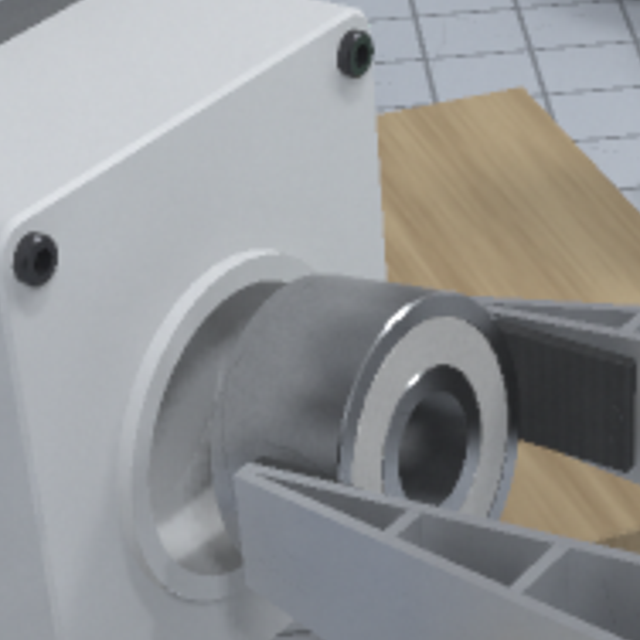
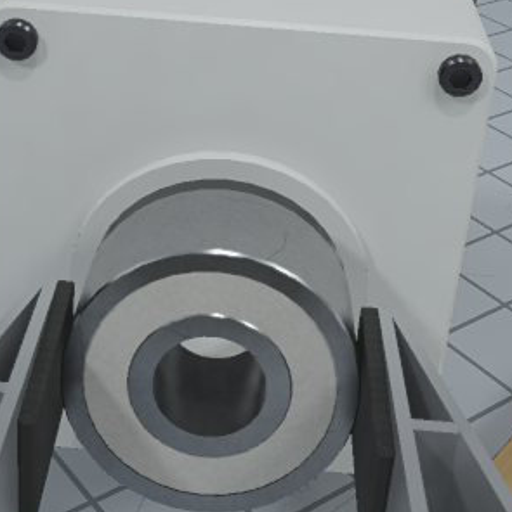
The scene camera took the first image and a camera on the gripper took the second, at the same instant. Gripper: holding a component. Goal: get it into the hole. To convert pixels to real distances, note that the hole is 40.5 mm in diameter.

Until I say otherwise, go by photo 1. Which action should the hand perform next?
Tilt the component's back end 6 degrees toward the bottom of the picture and 5 degrees to the far side, pivoting on its leading end. Shift the component 3 mm toward the bottom of the picture and 2 mm to the far side. Then push it straight in.
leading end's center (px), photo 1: (310, 428)
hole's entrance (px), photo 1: (244, 430)
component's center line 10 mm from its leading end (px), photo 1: (371, 439)
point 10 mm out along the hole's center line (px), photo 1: (305, 450)
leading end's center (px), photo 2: (216, 313)
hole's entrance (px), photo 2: (217, 289)
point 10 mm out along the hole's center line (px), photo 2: (214, 328)
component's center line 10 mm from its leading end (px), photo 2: (213, 348)
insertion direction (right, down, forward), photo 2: [0.06, -0.41, 0.91]
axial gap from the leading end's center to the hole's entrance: 11 mm
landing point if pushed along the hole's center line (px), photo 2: (219, 270)
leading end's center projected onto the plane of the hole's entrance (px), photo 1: (242, 406)
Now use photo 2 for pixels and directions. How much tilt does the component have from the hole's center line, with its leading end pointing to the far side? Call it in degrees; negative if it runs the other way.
+7
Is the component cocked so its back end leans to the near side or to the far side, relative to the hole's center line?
near side
